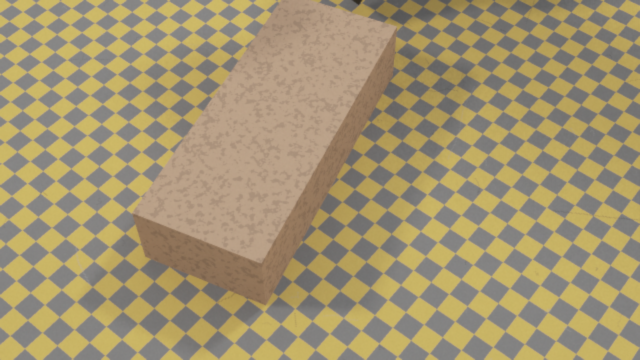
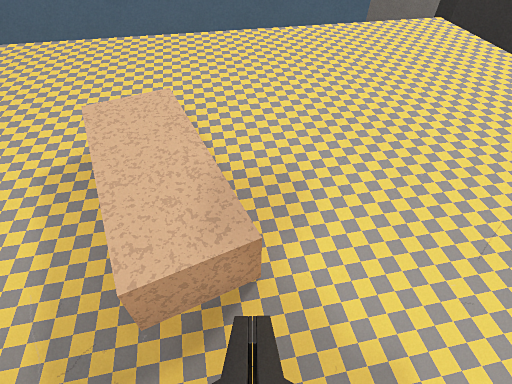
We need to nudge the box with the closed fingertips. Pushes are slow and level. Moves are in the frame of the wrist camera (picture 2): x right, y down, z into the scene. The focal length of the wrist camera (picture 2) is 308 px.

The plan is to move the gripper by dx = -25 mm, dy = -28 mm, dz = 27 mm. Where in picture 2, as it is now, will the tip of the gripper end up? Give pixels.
(200, 249)

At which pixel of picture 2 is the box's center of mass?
(158, 180)

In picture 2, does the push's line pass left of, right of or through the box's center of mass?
Through it

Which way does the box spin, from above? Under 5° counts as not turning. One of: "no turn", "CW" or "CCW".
no turn
